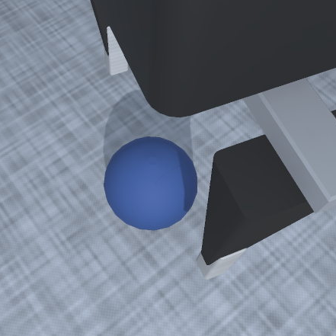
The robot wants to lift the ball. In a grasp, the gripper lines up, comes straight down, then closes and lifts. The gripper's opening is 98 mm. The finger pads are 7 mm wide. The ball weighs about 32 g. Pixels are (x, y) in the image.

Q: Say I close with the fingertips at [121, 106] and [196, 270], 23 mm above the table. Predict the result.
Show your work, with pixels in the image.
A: Way in: clear.
The fingers overlap it by 24 mm from their tips.
Width at the pads: 46 mm
Once gripped, the pads press on it head-on.
Weight: about 32 g
Center of mass: [150, 183], 3 mm horizontally from the middle of where it's gripped
The pads can hold that.
Answer: It's held firmly, and lifts cleanly.
